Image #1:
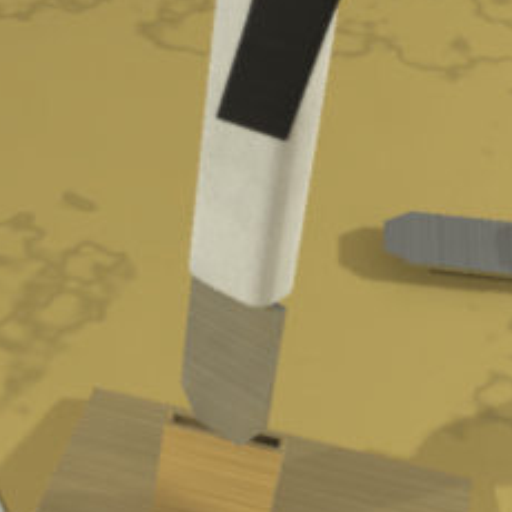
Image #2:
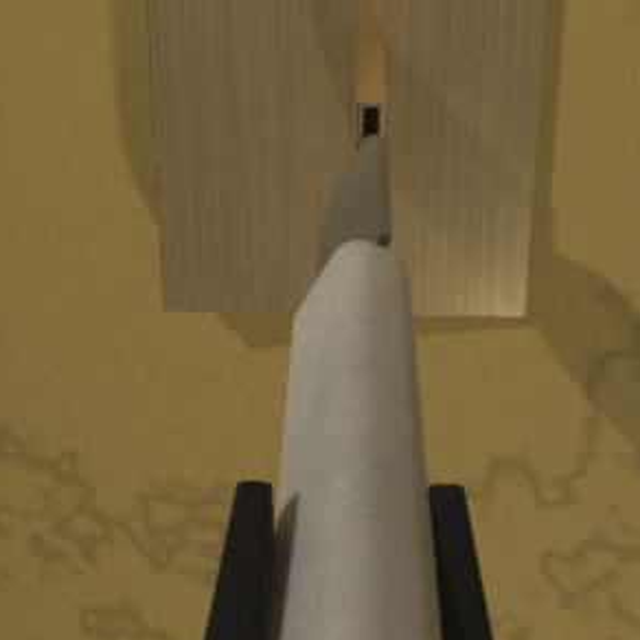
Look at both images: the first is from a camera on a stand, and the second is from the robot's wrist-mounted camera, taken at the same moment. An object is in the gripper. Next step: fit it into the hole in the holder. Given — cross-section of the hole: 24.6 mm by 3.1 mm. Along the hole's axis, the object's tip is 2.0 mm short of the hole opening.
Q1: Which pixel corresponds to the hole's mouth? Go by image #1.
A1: (225, 430)
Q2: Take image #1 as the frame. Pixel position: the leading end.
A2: (219, 432)
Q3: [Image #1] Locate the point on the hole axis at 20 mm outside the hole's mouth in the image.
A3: (238, 360)
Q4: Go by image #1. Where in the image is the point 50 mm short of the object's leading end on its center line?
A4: (244, 242)
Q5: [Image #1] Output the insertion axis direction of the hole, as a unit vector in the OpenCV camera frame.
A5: [-0.04, 0.78, 0.62]
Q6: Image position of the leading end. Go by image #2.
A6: (352, 163)
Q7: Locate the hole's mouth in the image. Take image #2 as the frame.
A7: (370, 162)
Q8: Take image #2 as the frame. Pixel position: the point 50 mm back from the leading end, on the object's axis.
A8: (351, 337)
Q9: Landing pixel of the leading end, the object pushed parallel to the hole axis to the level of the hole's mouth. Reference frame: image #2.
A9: (352, 157)
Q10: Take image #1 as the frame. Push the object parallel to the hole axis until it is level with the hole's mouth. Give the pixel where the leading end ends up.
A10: (218, 439)
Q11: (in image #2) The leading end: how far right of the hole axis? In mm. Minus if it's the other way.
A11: -3.6
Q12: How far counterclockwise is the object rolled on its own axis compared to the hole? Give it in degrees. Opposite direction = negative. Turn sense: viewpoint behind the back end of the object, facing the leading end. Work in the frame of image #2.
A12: -28
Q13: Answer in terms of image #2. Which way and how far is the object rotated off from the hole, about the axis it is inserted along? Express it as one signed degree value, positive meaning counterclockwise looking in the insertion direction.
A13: -28°
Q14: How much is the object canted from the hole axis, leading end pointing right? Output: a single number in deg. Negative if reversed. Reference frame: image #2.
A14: 0
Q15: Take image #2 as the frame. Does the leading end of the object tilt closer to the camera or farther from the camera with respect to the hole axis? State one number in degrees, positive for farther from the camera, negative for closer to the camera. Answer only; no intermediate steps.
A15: 2
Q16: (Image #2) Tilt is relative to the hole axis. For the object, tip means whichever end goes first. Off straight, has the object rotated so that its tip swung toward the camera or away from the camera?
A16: Away from the camera
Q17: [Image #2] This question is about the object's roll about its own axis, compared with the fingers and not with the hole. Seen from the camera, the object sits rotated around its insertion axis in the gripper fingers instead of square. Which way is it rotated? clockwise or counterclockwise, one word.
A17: clockwise
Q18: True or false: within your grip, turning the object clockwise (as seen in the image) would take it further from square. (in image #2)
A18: True
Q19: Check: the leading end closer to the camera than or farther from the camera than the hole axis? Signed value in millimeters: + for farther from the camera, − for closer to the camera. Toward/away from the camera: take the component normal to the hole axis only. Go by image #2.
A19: -1.0
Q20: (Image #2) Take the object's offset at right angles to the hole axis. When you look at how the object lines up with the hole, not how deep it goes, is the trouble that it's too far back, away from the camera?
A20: No
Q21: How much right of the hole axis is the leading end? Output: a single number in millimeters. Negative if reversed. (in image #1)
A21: -1.3
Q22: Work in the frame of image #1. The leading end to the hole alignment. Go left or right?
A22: right
